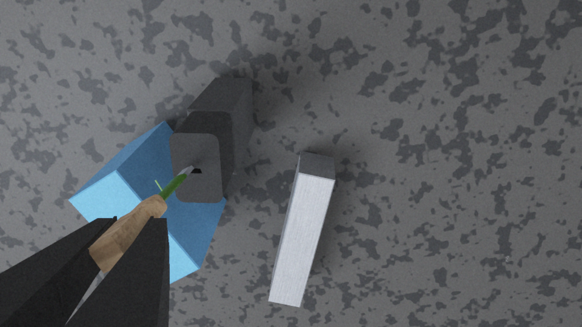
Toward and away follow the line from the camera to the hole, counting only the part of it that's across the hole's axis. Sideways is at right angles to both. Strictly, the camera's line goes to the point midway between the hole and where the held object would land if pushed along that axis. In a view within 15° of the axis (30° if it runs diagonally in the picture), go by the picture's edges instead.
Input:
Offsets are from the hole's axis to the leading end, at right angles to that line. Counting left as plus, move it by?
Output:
-2.4 mm
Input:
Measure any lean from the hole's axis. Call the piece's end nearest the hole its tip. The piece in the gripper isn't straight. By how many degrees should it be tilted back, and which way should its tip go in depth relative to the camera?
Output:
7.7°, tip toward the camera
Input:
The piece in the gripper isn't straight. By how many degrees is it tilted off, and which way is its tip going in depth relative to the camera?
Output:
7.7°, tip away from the camera
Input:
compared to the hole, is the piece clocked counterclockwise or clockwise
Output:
counterclockwise
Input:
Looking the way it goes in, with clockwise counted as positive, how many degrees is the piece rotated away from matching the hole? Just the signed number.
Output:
-29.1
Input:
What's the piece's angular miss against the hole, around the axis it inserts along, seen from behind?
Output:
29.1 degrees counterclockwise
